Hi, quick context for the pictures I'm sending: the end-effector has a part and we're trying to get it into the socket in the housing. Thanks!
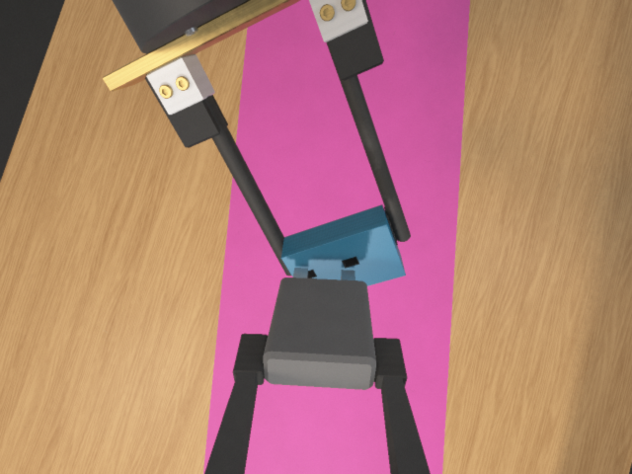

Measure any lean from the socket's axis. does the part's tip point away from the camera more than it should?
yes

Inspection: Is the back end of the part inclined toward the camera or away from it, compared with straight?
The back end is inclined 8° toward the camera.

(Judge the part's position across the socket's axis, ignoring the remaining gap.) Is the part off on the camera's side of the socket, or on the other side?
the camera's side

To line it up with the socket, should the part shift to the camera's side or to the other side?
the other side

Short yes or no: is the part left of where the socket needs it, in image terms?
Yes

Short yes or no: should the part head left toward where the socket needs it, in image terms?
No

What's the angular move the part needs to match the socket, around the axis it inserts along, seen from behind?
24 degrees counterclockwise

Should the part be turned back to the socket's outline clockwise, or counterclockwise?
counterclockwise

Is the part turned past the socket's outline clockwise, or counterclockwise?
clockwise
